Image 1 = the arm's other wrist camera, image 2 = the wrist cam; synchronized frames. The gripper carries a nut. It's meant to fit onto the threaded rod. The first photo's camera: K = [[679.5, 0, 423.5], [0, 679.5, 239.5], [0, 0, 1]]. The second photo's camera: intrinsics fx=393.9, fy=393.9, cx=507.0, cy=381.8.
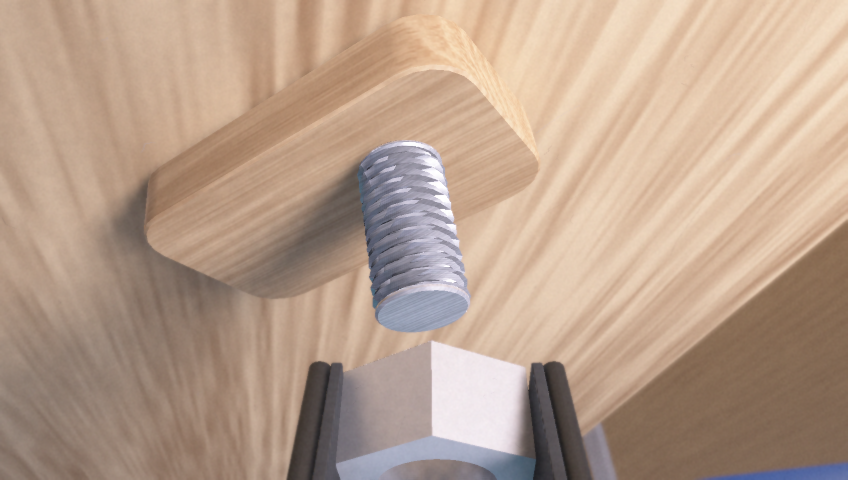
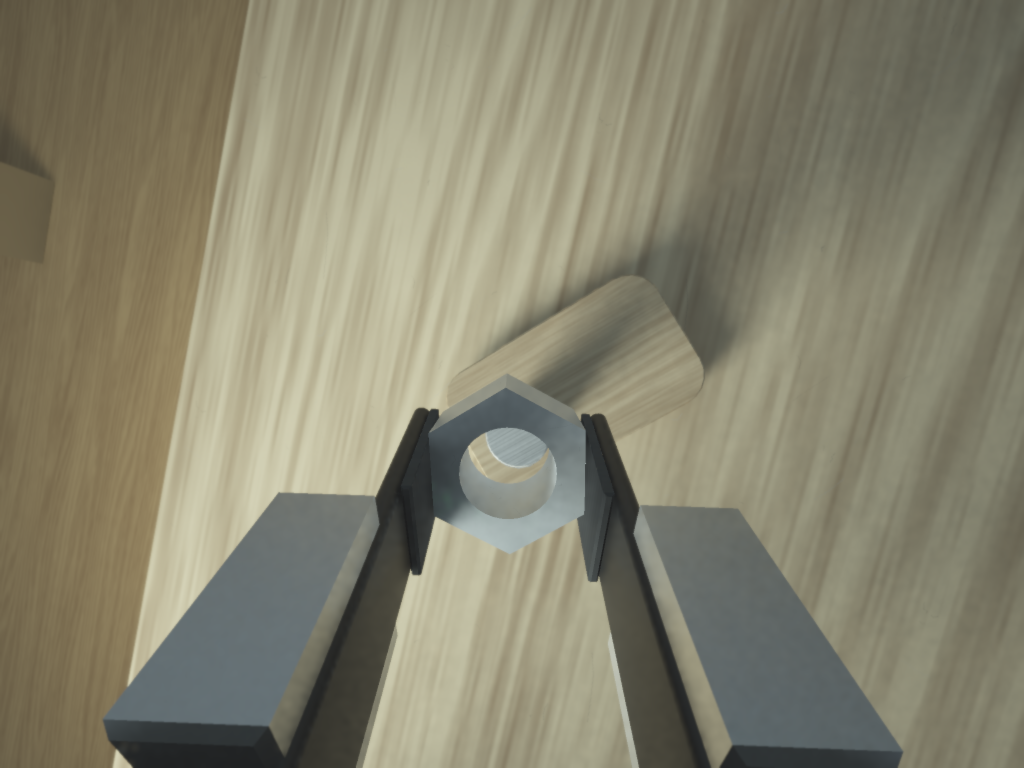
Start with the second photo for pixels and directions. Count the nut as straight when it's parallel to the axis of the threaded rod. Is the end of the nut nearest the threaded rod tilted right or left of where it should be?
left

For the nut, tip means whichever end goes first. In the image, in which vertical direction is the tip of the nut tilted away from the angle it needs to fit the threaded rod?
Up

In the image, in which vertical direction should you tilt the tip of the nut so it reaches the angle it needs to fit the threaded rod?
Down

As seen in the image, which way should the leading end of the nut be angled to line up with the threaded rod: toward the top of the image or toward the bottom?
bottom
